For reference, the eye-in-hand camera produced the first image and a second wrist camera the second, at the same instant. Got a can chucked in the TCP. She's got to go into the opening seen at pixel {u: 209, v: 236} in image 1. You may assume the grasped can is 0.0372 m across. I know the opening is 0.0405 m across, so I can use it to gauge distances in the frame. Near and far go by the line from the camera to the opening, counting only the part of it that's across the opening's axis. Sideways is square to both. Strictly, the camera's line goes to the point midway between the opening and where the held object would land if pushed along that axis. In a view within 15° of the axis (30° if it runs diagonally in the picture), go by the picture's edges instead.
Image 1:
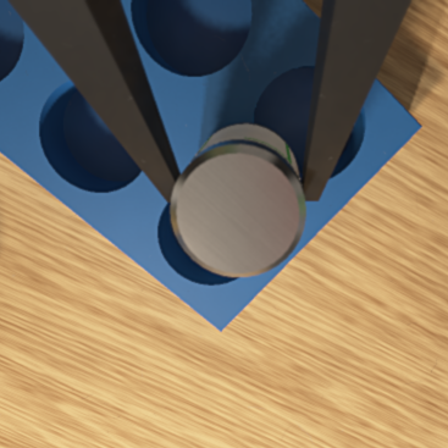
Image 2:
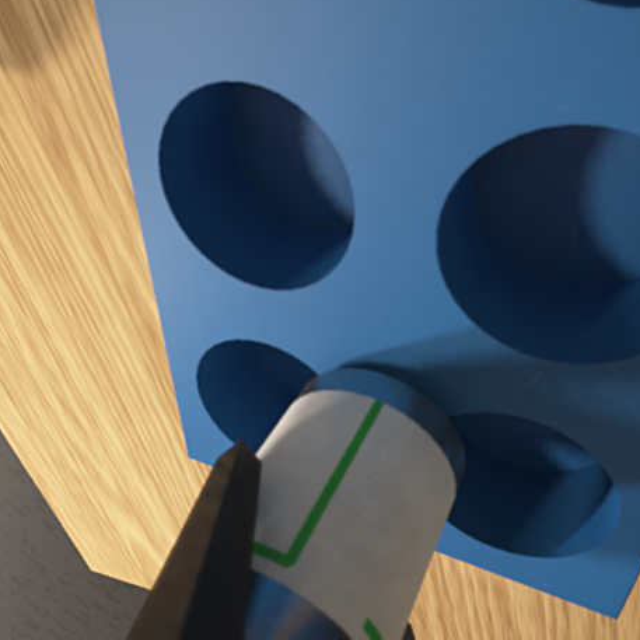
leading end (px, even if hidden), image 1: [246, 174]
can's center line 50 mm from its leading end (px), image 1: [239, 208]
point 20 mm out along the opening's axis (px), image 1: [204, 251]
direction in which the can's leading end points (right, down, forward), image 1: [0.02, -0.40, 0.92]
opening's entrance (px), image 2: [270, 410]
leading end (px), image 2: [380, 432]
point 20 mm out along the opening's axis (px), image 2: [224, 473]
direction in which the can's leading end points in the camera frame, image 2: [0.44, -0.55, 0.71]
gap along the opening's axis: 0.7 mm
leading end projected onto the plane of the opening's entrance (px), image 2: [382, 429]
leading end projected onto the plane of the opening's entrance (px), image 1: [246, 173]
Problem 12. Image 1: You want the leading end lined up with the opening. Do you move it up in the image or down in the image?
down
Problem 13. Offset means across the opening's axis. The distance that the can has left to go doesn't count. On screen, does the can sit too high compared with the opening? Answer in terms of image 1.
Yes
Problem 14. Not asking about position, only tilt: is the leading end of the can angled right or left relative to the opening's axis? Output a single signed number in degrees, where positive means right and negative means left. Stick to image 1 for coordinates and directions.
0.1
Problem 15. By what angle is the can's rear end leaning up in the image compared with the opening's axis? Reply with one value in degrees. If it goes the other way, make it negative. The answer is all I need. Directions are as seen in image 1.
-1.9
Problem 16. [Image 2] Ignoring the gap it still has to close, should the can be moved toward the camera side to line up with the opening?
No
